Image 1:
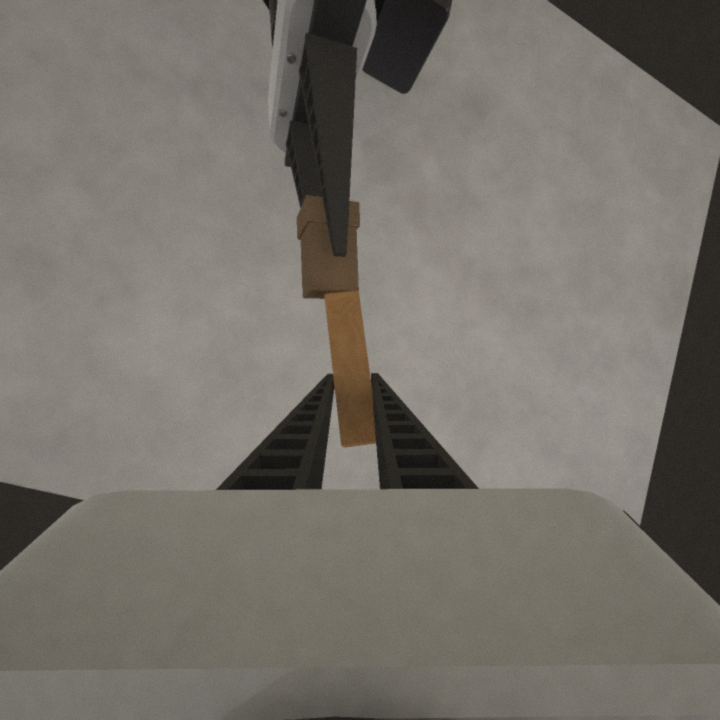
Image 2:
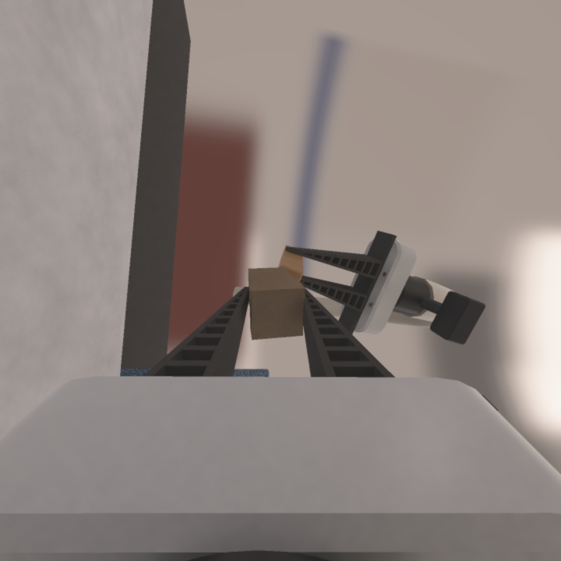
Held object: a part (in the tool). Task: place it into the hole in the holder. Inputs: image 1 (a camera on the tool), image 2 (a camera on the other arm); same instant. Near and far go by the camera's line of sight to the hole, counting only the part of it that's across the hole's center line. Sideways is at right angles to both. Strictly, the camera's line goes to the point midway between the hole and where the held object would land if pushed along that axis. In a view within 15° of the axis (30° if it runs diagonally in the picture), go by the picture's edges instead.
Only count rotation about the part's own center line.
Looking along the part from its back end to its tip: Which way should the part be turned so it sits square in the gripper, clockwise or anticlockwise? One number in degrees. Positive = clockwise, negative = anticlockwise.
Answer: -0.1
